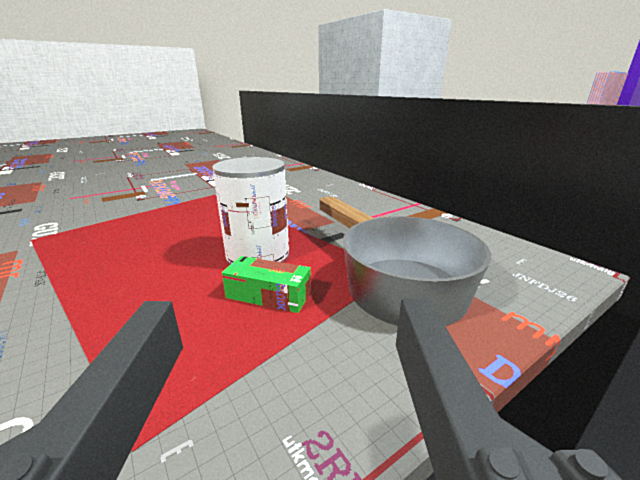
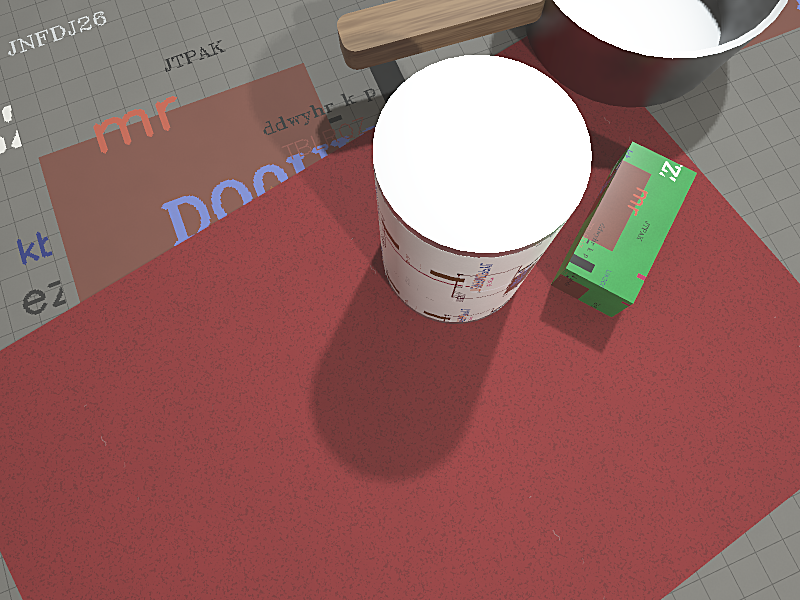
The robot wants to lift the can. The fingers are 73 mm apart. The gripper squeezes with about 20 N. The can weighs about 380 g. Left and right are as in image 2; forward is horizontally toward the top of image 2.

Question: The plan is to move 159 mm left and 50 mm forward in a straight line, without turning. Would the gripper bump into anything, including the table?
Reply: No.
